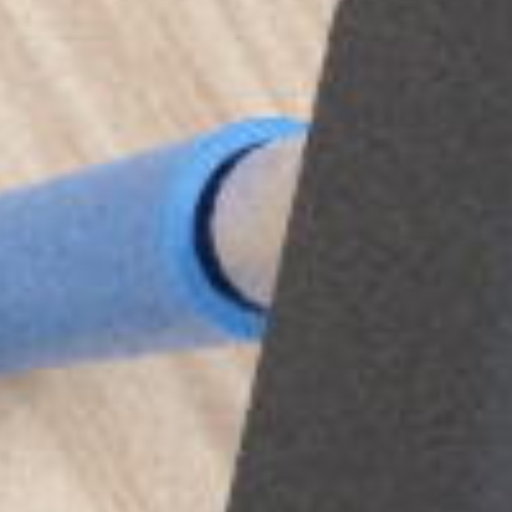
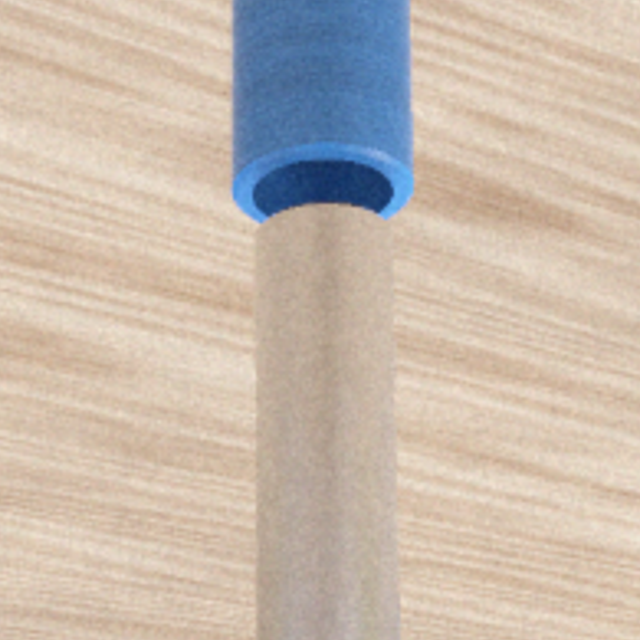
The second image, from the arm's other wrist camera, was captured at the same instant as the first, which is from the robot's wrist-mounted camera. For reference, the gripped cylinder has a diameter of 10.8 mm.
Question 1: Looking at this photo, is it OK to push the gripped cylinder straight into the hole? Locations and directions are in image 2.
Yes. It's lined up and straight, so guide it straight in.
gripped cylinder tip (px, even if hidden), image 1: (289, 225)
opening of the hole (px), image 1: (272, 227)
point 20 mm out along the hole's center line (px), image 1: (390, 202)
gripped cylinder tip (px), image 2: (323, 231)
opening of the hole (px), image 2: (322, 194)
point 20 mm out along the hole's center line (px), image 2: (325, 433)
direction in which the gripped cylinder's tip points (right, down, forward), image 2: [0.00, -0.98, 0.21]
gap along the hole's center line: 3.2 mm
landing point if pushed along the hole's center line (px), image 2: (322, 194)
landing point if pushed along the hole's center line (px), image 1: (271, 228)
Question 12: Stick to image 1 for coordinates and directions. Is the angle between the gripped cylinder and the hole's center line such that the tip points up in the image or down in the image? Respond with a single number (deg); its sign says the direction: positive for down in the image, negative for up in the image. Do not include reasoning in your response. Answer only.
0
